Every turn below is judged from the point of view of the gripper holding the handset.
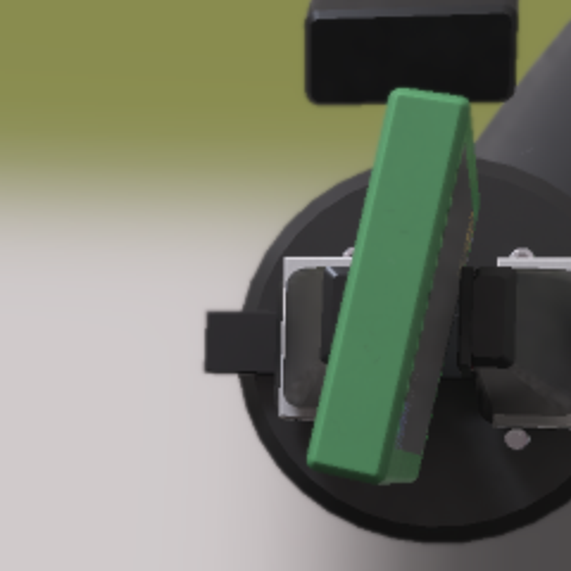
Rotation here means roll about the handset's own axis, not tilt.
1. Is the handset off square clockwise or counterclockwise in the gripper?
counterclockwise
